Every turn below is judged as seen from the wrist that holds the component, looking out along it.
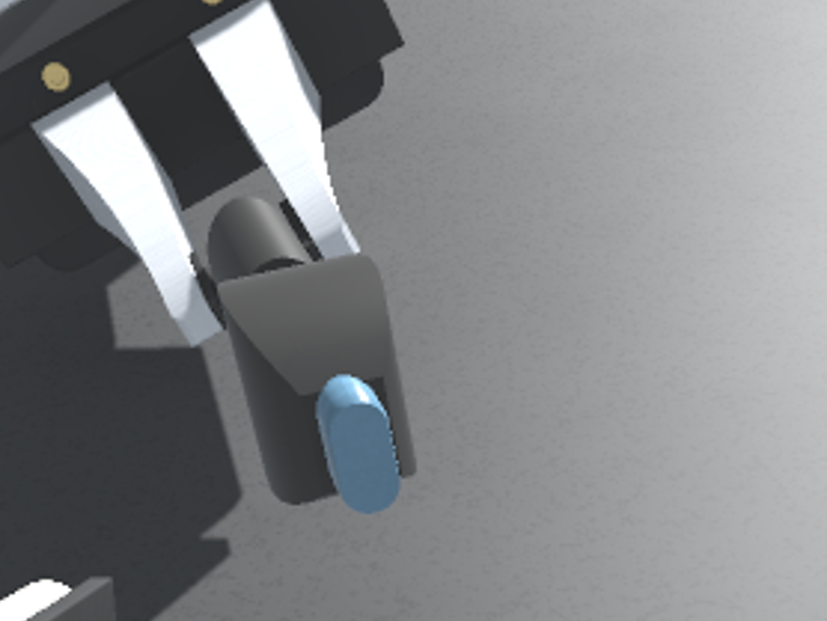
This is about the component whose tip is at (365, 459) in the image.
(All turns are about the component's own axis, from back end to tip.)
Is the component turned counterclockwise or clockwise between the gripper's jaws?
Counterclockwise
